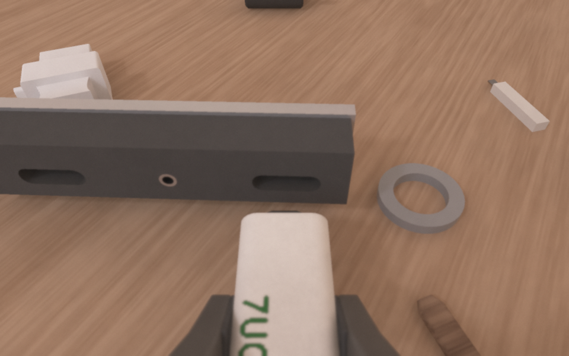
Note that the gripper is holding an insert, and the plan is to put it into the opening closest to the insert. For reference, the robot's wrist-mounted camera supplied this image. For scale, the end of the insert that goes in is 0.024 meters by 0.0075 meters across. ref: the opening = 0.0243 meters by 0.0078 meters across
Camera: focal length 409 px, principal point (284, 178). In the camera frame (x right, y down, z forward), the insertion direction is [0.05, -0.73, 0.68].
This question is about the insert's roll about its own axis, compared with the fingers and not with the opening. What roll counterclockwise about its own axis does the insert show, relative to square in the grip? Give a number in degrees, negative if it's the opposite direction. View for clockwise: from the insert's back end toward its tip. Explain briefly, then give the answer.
Across its tip, its midline runs from (268, 213) to (300, 213)
Square in the fingers, that would run from (268, 213) to (300, 213)
So it's rolled about 0°
So: 0
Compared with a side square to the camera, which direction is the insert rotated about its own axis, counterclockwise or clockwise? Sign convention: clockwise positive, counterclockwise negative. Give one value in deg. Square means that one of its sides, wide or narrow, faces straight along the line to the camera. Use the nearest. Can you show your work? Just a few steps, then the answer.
Across its tip, its midline runs from (268, 213) to (300, 213)
Square to the camera, that would run from (268, 213) to (300, 213)
So it's rolled about 0°
So: 0
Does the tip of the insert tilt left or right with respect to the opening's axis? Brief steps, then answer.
Tip at (284, 213)
30 mm back along its center line: (284, 298)
If it were straight, that would be at (279, 298)
The difference has a component of 5.0 px right
At about 3.57 px/mm, that's 5.0 / 3.57 = 1.4 mm
Its back end leans asin(1.4 / 30) = 3° that way, so its tip points left
So: left
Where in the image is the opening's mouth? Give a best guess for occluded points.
(286, 183)
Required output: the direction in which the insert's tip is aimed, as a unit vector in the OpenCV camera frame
[0.00, -0.73, 0.68]
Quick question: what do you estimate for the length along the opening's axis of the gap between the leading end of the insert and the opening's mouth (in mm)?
13.6 mm
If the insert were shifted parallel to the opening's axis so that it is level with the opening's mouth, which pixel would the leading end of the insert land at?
(286, 183)
